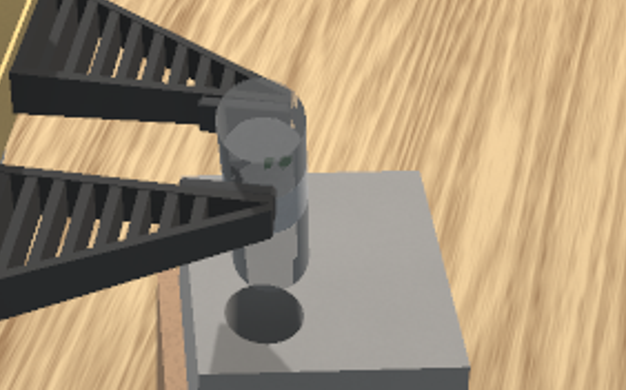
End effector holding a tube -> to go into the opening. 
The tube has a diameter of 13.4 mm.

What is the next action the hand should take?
Tilt the tube's back end 2 deg right and 28 deg to the far side, pivoting on its tip. Move the tube 0.7 mm left and 3.5 mm to the far side. Then guide it straight in.
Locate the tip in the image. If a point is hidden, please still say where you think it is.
[270, 255]
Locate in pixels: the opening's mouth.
[264, 313]
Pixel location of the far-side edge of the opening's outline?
[265, 284]
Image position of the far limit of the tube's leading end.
[271, 221]
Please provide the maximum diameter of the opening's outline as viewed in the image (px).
79
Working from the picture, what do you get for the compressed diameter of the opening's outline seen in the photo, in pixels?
59
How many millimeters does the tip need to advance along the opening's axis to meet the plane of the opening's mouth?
17.5 mm
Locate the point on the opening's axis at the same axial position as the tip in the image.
[267, 240]
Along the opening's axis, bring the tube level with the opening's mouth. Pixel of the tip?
[267, 328]
